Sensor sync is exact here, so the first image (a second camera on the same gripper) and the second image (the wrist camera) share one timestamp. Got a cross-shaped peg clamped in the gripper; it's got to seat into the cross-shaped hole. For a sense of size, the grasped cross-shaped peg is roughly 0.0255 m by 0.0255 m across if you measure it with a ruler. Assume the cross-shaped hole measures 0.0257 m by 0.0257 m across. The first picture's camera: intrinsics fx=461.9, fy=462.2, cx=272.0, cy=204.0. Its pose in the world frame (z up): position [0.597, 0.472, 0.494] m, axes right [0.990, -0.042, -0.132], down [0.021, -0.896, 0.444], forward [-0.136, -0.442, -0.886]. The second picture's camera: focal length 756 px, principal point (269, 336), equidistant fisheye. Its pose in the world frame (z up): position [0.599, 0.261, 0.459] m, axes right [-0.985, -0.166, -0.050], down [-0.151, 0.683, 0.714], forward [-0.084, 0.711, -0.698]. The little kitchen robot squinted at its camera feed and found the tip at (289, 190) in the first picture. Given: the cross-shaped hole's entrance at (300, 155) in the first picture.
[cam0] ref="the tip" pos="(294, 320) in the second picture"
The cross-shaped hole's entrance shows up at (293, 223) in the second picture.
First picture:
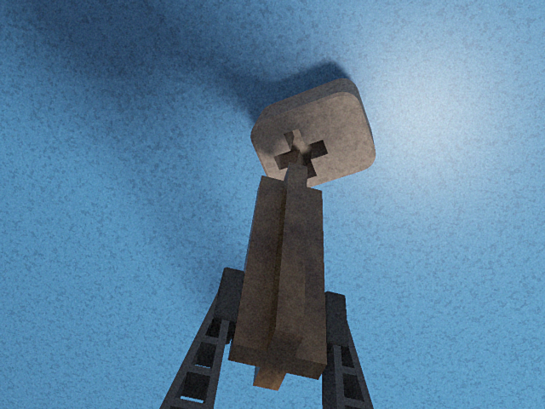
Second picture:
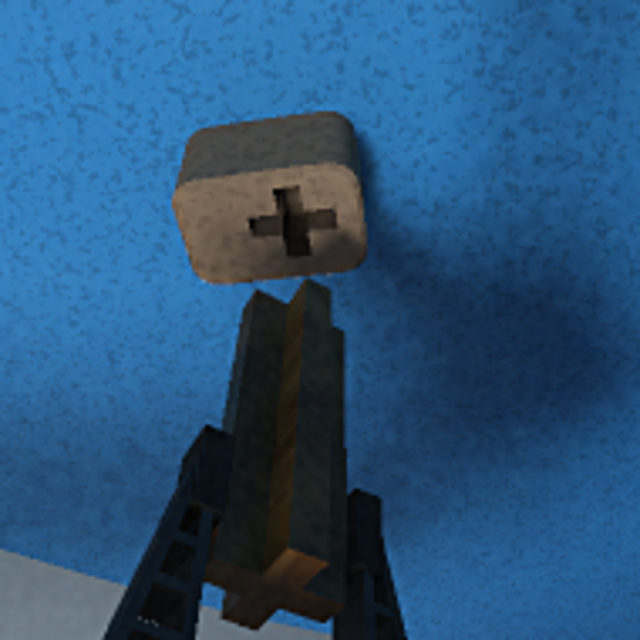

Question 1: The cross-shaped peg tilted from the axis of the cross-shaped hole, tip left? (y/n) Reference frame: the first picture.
yes

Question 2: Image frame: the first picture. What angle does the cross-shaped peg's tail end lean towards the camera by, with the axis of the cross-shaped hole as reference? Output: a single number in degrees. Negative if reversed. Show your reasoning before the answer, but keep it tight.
Tip at (289, 190)
50 mm back along its center line: (283, 277)
If it were straight, that would be at (274, 256)
The difference has a component of 19.2 px farther from the camera
At about 2.6 px/mm, that's 19.2 / 2.6 = 7.4 mm
Its tail end leans asin(7.4 / 50) = 9° that way, so its tip points closer to the camera
So: -9

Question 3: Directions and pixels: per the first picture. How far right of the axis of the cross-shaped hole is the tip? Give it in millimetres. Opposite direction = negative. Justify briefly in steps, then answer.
Tip at (289, 190), cross-shaped hole at (300, 155)
Gap along the axis ≈ 40.6 mm
Pushed straight in, it lands at (297, 155)
Its miss has a component of 2.6 px left
Scale that way ≈ 2.05 px/mm
Offset = 2.6 / 2.05 = 1.3 mm
So: -1.3

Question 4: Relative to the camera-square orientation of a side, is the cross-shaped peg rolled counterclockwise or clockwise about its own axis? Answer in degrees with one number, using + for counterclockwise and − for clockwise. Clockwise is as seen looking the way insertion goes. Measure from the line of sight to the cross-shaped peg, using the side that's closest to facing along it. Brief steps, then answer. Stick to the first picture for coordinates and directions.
Across its tip, its midline runs from (259, 182) to (319, 197)
Square to the camera, that would run from (258, 187) to (320, 192)
So it's rolled about 12° clockwise
So: -12
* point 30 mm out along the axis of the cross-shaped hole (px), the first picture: (295, 179)
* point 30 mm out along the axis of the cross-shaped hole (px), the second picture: (290, 291)
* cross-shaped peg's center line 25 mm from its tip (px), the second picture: (288, 383)
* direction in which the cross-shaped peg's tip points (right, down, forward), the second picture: [0.07, -0.58, 0.81]
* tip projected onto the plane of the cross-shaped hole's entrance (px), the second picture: (297, 223)
